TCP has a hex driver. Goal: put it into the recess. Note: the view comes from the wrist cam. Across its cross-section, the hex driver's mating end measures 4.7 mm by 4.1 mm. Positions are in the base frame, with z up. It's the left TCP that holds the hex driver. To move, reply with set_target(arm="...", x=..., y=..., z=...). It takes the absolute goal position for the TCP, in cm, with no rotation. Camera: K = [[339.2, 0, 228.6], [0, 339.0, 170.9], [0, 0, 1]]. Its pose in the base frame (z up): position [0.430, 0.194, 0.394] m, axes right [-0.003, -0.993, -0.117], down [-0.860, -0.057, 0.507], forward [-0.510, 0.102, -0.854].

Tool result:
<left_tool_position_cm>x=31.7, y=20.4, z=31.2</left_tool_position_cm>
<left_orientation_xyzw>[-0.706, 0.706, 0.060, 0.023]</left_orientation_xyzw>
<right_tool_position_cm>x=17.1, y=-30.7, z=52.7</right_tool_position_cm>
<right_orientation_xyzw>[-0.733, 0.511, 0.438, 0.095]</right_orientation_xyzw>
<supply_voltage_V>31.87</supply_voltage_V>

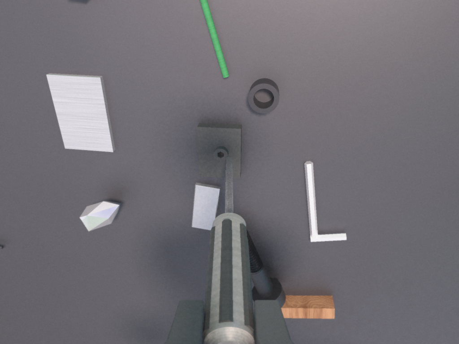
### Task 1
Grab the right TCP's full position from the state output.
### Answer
x=17.1, y=-30.7, z=52.7
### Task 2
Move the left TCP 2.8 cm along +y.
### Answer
set_target(arm="left", x=31.7, y=23.2, z=31.2)
